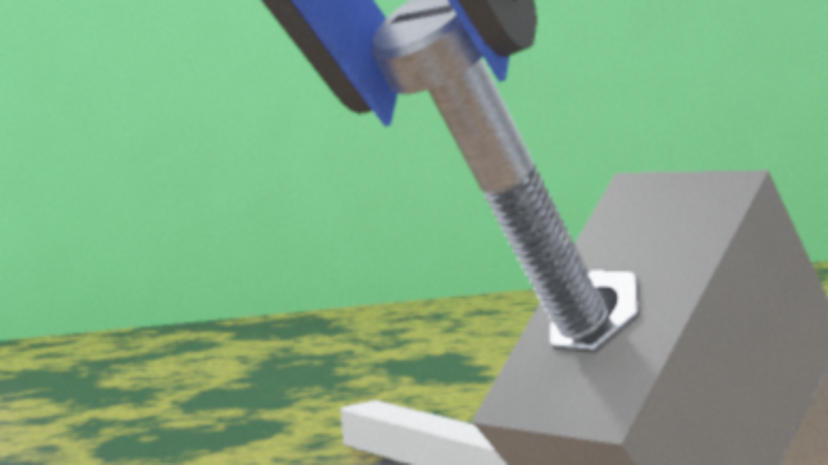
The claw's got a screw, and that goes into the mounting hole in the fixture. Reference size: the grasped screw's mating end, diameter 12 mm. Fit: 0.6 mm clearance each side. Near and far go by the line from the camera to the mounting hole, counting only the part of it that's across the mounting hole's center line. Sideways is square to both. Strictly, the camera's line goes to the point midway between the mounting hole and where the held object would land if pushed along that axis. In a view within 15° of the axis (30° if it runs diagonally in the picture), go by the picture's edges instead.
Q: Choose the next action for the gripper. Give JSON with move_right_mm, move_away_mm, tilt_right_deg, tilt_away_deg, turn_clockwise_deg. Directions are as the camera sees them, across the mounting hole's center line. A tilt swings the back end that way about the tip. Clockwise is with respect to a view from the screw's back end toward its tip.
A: {"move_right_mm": 3.2, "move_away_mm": 4.9, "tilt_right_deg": -6, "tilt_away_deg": -7, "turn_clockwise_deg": 0}

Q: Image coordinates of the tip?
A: [582, 321]

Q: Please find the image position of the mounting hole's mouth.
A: [591, 308]

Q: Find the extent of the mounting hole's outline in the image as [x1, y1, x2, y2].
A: [565, 284, 619, 331]

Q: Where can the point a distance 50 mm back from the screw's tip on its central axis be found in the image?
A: [478, 120]

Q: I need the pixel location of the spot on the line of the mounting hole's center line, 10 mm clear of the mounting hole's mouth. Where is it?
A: [571, 276]

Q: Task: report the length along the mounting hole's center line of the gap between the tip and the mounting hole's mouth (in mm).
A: 2.3 mm

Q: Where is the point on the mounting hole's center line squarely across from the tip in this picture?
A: [587, 301]

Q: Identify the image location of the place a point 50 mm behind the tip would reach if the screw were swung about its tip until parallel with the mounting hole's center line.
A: [464, 146]

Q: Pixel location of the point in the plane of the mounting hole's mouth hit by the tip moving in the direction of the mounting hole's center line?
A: [587, 328]
